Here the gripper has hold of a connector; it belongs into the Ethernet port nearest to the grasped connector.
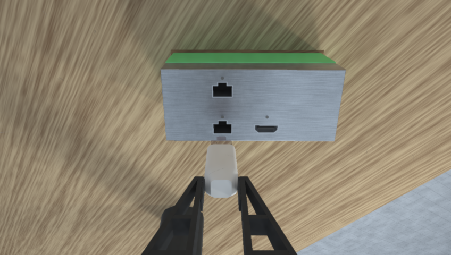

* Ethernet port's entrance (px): (222, 128)
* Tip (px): (221, 145)
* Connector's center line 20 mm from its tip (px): (221, 160)
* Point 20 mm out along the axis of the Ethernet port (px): (222, 142)
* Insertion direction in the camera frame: [0.00, -0.40, 0.92]
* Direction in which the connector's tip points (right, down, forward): [-0.01, -0.34, 0.94]
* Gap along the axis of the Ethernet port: 26 mm
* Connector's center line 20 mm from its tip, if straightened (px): (220, 162)
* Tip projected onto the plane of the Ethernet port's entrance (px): (221, 127)

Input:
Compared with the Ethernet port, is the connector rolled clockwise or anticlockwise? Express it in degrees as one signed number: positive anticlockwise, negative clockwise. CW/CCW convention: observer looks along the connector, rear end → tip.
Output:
0

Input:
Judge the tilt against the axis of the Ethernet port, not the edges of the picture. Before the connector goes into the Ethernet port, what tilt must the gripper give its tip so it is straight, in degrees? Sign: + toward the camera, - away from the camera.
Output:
+3°

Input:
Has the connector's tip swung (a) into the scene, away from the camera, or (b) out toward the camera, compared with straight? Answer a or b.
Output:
a
